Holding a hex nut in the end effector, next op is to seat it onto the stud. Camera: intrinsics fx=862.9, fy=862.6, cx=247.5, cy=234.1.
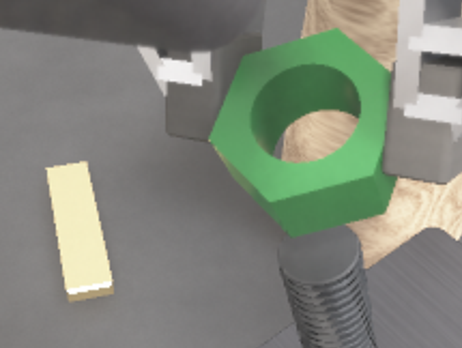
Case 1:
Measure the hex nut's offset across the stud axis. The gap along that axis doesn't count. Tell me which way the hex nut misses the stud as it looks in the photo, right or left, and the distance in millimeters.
Right, 4.1 millimeters
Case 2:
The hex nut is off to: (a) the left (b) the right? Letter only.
b
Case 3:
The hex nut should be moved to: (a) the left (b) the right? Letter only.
a
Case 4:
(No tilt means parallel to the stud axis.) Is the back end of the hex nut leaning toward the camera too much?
Yes
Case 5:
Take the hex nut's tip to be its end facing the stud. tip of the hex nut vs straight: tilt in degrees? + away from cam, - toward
+15°
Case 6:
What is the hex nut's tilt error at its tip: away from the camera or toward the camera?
The tip is off by 15° away from the camera.
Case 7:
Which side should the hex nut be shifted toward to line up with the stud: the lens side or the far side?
the far side
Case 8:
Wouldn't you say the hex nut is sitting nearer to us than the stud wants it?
Yes
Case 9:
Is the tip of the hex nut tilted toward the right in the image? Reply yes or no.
yes
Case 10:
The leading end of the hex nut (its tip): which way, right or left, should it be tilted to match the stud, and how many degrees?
Left, 6°
